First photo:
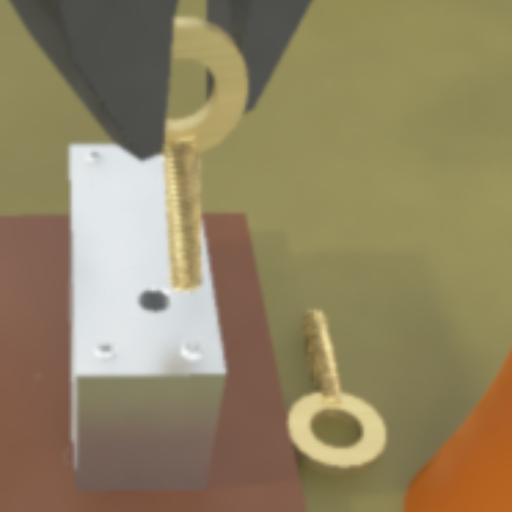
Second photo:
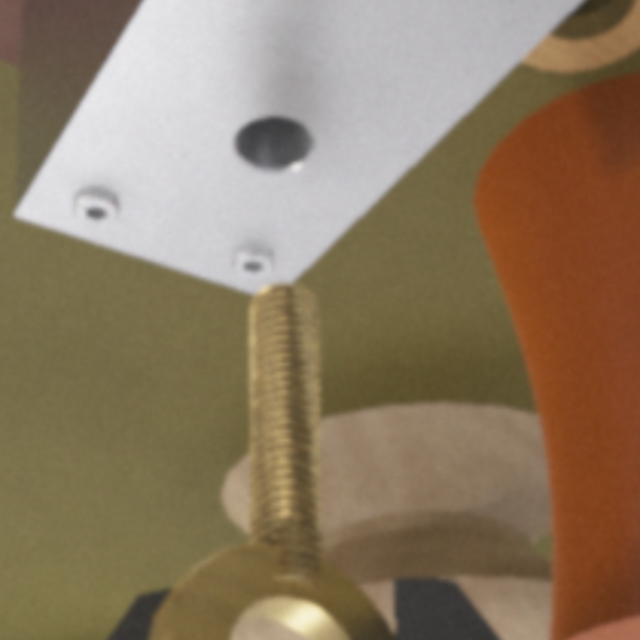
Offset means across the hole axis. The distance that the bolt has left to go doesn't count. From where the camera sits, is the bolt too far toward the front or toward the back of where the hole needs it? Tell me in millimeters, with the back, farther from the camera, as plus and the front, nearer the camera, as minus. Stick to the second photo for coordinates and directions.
+8.1 mm

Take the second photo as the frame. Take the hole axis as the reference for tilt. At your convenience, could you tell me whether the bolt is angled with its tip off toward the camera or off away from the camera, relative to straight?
Away

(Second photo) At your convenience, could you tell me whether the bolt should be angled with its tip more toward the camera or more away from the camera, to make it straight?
Toward

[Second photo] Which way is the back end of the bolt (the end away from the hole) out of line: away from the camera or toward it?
Toward it
